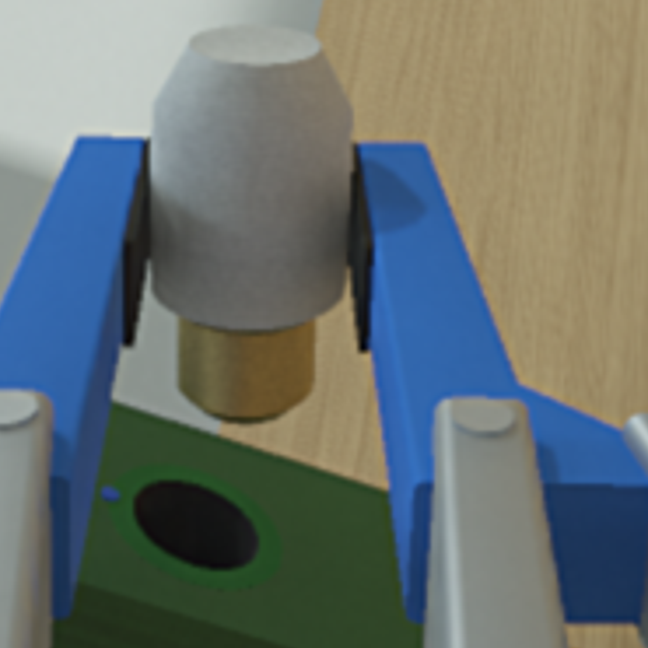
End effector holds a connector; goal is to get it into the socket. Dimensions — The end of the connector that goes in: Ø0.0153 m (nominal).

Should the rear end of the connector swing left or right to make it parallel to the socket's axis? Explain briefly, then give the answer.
Tip at x=245, y=399
30 mm back along its center line: x=252, y=143
If it were straight, that would be at x=343, y=160
The difference has a component of 90.8 px left
At about 9.39 px/mm, that's 90.8 / 9.39 = 9.7 mm
Its rear end leans asin(9.7 / 30) = 19° that way, so its tip points right
Answer: right
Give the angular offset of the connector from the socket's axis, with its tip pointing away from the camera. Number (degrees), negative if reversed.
+4
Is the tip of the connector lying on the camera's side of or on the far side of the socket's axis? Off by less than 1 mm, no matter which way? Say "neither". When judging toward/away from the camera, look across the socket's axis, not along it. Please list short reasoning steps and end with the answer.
Tip at x=245, y=399, socket at x=196, y=524
Gap along the axis ≈ 18.1 mm
Pushed straight in, it lands at x=189, y=534
Its miss has a component of 12.3 px towards the camera
Scale that way ≈ 5.15 px/mm
Offset = 12.3 / 5.15 = 2.4 mm
Answer: camera's side
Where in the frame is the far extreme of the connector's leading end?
x=254, y=375
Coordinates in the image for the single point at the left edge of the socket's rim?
x=134, y=496
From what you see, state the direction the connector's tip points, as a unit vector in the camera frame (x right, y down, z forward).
[-0.04, 0.97, 0.23]
